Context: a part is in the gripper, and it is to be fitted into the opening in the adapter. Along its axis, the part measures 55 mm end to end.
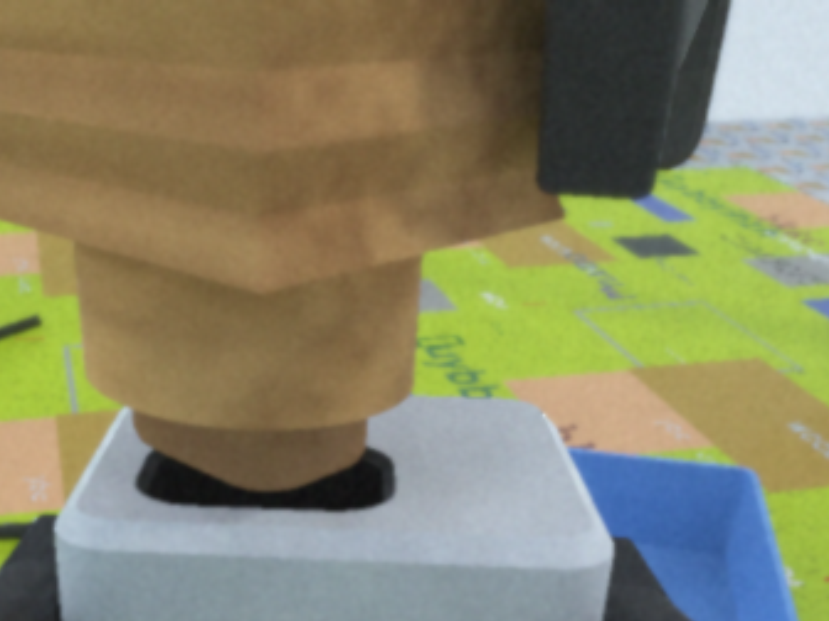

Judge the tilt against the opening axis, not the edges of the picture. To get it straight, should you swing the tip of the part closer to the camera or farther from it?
closer
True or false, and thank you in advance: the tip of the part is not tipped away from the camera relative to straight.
False
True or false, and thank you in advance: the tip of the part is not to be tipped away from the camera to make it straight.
True
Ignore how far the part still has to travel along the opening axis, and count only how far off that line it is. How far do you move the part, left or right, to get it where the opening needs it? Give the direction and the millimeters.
2 mm right
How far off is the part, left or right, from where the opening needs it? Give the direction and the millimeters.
2 mm left
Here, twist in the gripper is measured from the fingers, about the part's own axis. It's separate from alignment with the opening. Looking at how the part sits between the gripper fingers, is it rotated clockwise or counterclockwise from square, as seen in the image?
Clockwise
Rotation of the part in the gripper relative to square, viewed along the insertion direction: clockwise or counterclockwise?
Clockwise
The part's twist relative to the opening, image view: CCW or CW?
CW
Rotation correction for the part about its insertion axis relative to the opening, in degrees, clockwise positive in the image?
-43
